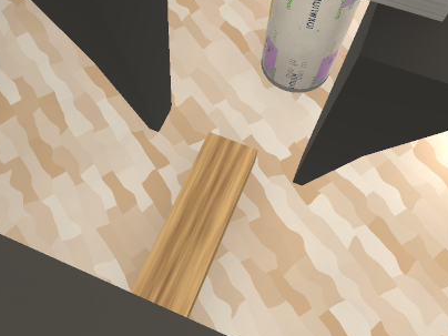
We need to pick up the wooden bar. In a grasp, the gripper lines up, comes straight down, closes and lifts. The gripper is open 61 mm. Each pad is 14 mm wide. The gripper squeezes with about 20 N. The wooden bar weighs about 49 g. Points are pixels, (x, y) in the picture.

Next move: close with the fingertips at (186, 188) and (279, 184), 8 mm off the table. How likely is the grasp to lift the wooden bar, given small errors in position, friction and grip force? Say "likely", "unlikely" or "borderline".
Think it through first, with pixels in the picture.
Way in: a finger hits the wooden bar at (186, 191).
Answer: unlikely
